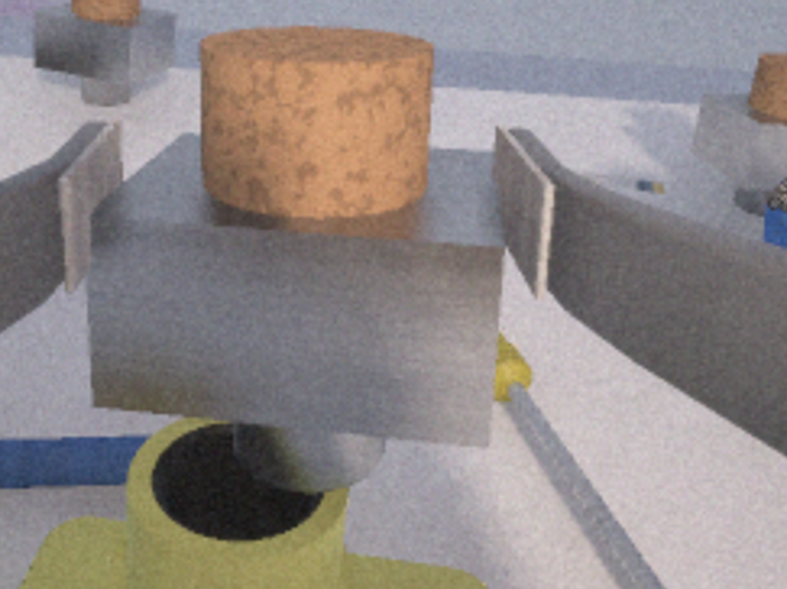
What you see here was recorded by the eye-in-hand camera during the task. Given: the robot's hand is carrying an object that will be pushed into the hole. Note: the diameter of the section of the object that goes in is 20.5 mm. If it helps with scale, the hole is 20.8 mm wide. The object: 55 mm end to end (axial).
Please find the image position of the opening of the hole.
(239, 476)

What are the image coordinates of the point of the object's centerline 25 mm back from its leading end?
(312, 275)

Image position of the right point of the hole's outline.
(318, 482)

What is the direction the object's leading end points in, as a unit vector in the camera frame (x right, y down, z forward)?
[-0.02, 0.97, 0.26]

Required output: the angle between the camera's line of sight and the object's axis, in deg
56°

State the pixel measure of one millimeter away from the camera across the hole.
5.2

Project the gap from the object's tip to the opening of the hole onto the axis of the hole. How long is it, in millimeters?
2 mm

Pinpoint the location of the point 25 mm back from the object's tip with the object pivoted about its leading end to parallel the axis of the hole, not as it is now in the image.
(325, 282)

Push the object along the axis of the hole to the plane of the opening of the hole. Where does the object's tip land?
(307, 461)

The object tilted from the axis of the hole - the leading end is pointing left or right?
right

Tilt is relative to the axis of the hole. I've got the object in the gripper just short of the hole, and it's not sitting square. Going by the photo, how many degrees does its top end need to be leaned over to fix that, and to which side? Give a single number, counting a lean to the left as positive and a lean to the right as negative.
-4°

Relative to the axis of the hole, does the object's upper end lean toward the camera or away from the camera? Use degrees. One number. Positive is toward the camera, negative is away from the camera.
-4

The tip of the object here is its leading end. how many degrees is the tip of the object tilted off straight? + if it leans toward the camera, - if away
+4°

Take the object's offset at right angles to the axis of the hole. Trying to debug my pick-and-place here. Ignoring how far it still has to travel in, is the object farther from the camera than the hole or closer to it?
Farther
